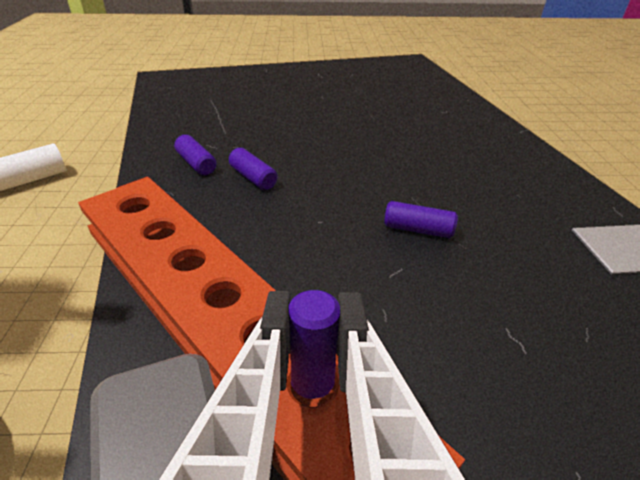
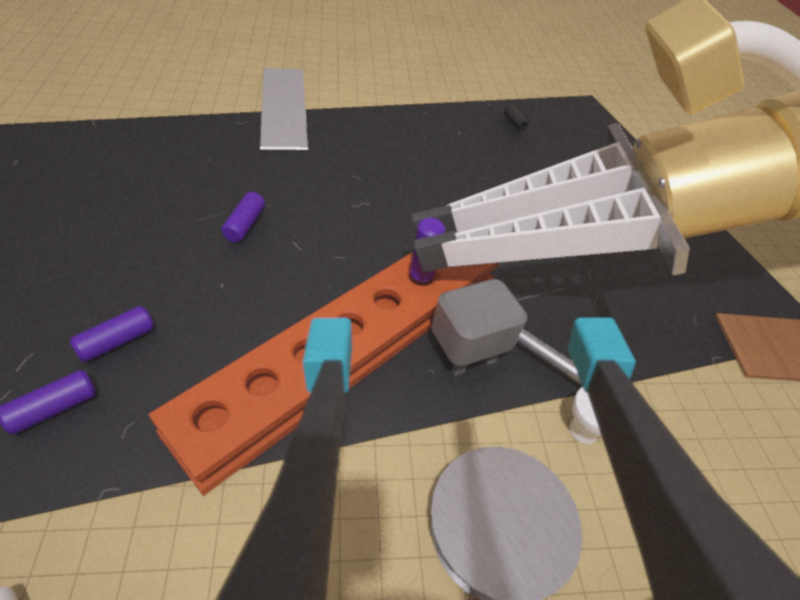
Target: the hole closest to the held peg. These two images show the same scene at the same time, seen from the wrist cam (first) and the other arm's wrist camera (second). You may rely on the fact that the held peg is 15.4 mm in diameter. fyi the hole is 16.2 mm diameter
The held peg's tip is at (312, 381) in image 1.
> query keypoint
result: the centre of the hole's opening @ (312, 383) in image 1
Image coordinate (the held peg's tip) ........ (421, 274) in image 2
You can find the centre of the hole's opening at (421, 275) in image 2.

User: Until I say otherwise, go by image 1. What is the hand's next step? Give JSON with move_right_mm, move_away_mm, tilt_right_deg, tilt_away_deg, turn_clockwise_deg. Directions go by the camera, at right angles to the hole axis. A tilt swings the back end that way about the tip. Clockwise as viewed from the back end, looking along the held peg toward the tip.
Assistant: {"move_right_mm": 0.1, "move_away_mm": 0.0, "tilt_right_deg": 0, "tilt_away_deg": 0, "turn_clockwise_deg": 0}
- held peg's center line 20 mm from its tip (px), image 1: (313, 346)
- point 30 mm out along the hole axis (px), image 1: (314, 329)
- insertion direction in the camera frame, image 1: [-0.01, 0.77, 0.64]
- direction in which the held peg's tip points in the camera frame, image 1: [-0.02, 0.77, 0.64]
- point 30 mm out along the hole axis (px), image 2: (429, 239)
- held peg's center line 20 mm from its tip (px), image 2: (426, 250)
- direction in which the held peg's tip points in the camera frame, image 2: [-0.11, 0.66, 0.74]
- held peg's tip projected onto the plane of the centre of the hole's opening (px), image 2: (421, 275)
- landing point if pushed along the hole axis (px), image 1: (312, 383)
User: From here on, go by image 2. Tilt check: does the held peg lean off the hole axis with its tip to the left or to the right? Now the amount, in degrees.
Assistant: 0 degrees
